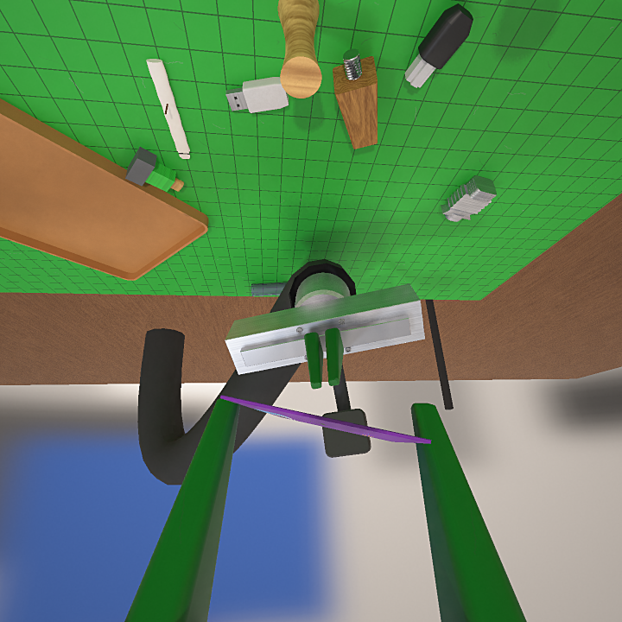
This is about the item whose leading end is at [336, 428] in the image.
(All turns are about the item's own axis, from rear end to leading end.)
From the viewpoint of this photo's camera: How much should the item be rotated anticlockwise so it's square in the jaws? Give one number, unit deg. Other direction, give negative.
+10
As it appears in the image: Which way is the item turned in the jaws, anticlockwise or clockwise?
clockwise
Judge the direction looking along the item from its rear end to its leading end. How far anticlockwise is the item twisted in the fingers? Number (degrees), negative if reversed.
-10
